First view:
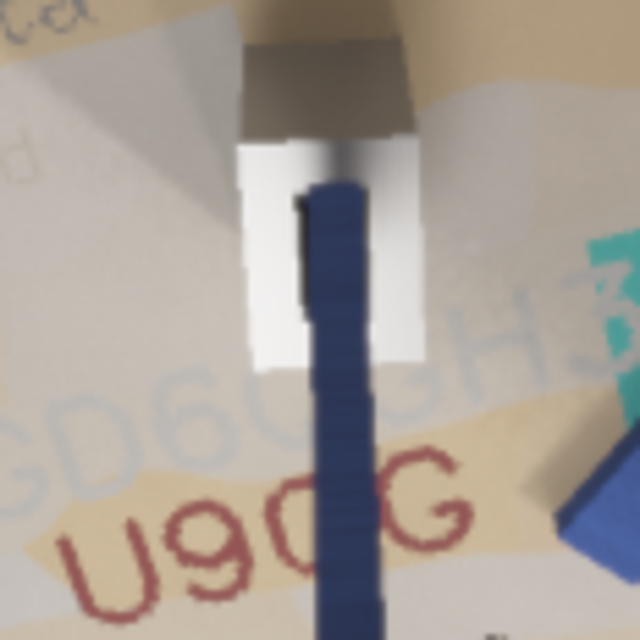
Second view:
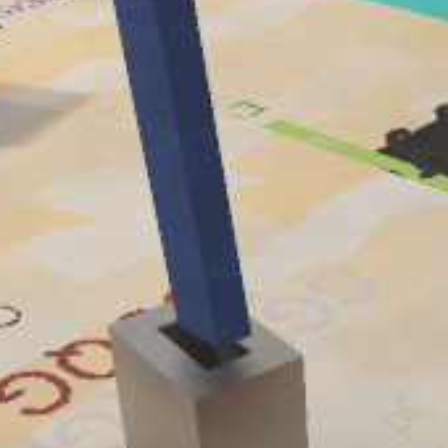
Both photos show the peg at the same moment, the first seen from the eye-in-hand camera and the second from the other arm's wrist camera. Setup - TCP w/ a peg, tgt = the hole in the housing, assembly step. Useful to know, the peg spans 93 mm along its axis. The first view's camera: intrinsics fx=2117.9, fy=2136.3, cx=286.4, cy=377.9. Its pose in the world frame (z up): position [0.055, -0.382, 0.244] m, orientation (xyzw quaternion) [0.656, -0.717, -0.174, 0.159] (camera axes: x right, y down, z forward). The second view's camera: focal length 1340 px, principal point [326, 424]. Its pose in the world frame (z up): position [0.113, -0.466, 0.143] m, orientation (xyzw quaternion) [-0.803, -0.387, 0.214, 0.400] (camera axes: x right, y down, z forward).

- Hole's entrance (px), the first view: [333, 256]
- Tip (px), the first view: [335, 234]
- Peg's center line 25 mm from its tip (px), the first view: [339, 379]
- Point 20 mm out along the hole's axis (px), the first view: [337, 337]
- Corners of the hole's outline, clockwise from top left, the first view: [295, 193], [366, 189], [371, 316], [302, 320]
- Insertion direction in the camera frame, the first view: [0.00, -0.46, 0.89]
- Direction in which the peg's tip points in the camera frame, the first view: [0.00, -0.61, 0.79]
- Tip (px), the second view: [214, 330]
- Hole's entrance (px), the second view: [203, 340]
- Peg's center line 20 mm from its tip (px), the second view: [190, 202]
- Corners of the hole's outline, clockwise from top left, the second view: [157, 328], [199, 312], [250, 352], [207, 369]
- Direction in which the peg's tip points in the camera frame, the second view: [0.13, 0.88, 0.46]
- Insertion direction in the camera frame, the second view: [0.03, 0.81, 0.59]
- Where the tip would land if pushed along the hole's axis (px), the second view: [216, 352]
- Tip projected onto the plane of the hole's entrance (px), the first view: [334, 219]
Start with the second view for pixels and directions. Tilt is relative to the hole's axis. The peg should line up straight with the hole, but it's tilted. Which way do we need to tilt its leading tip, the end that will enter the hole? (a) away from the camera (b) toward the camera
a
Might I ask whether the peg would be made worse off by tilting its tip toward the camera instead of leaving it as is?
Yes
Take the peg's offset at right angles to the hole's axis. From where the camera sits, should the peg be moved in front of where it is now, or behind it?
behind
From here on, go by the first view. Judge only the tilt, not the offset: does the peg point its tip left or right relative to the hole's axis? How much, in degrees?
1° right
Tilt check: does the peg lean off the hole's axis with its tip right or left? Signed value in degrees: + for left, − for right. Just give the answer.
-1
